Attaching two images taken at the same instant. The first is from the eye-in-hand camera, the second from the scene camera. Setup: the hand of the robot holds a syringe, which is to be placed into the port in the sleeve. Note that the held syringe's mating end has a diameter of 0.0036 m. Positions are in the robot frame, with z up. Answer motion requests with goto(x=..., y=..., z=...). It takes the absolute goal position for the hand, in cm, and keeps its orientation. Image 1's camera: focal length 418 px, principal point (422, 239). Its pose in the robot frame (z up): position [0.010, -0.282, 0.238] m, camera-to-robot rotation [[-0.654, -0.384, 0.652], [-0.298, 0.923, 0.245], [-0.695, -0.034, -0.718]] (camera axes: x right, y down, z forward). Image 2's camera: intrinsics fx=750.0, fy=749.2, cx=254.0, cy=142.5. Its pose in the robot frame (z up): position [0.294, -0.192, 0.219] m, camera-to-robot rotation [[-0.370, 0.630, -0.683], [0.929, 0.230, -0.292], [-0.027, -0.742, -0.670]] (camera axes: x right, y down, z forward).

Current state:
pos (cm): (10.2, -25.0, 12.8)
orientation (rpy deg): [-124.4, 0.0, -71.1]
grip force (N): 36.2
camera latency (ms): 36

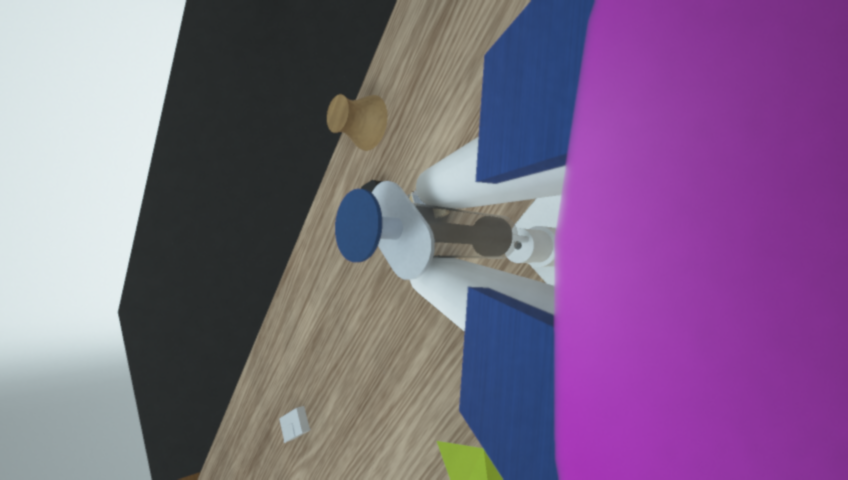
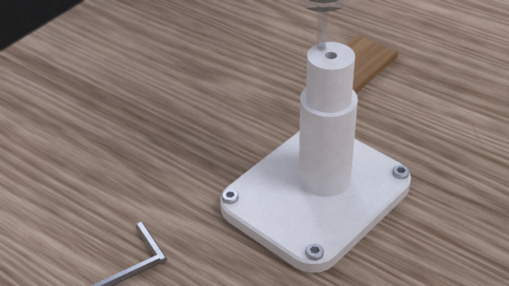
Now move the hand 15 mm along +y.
goto(x=10.2, y=-23.5, z=12.8)
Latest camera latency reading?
36 ms
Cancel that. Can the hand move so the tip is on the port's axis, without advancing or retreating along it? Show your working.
Now at (10.2, -25.0, 12.8)
Move by (0.3, 0.4, 0.0)
x: 10.2 + 0.3 = 10.5
y: -25.0 + 0.4 = -24.6
z: 12.8 + 0.0 = 12.8
Answer: goto(x=10.5, y=-24.6, z=12.8)
